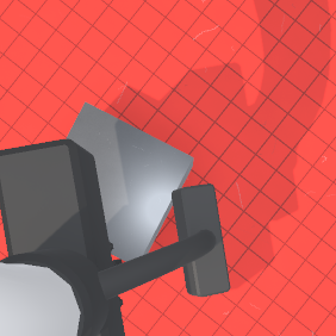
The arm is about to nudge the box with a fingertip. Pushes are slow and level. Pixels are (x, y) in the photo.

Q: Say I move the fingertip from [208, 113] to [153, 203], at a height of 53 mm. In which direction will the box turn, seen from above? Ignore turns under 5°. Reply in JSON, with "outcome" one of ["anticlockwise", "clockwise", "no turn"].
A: {"outcome": "clockwise"}

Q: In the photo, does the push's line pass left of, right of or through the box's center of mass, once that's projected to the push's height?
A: Right of it

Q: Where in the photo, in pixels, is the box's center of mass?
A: [116, 186]
